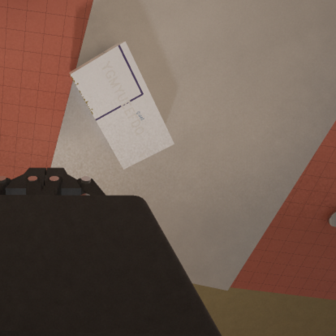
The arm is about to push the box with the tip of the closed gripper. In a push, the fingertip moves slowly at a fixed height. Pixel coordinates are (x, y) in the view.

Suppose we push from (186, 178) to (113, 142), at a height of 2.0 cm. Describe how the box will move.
It slides, and turns clockwise by about 30° (seen from above).
